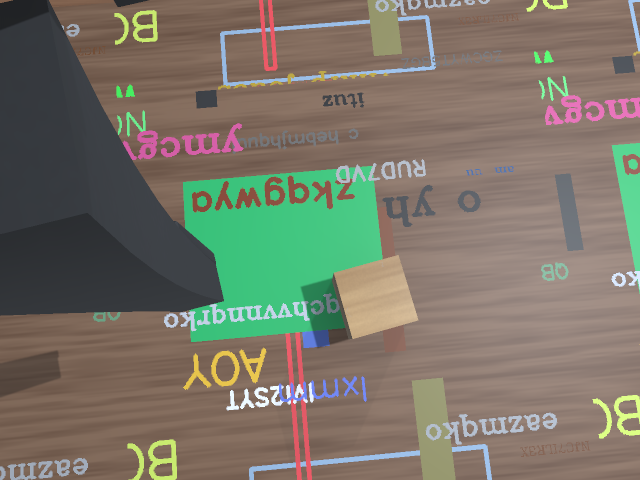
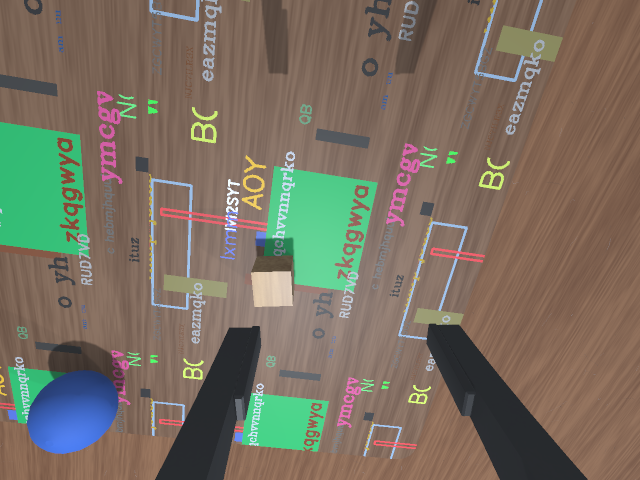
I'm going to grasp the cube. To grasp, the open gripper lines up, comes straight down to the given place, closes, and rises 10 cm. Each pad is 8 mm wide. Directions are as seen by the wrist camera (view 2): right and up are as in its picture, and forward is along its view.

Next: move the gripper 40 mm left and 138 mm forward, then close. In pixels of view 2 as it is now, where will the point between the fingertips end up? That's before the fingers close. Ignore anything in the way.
(274, 282)

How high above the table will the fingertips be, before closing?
7 mm

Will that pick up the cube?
Yes

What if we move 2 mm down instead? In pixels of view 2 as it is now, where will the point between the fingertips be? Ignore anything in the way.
(345, 341)

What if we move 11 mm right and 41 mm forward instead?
(363, 308)

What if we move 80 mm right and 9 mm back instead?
(620, 342)
